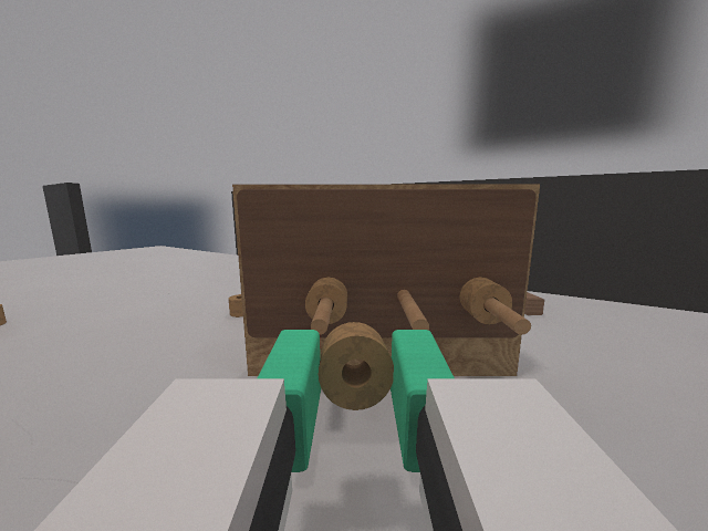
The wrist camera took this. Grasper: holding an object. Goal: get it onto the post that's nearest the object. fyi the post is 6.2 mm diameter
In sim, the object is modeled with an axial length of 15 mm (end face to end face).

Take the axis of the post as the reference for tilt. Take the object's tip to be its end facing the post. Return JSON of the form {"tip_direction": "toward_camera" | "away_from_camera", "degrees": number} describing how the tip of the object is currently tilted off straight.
{"tip_direction": "away_from_camera", "degrees": 8}

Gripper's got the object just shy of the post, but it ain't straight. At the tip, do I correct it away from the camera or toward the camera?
Toward

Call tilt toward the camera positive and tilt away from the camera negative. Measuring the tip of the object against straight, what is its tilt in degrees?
-8°

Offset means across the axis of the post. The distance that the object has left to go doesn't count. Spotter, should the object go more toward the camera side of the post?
No

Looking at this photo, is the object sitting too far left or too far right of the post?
It's sitting too far right.
